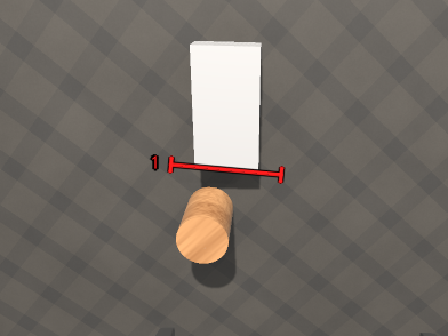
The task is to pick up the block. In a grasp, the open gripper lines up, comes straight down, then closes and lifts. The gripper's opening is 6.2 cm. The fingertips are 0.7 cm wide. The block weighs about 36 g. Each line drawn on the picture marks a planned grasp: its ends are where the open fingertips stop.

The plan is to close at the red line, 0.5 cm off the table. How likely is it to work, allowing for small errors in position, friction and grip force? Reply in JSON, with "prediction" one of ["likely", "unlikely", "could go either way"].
{"prediction": "unlikely"}
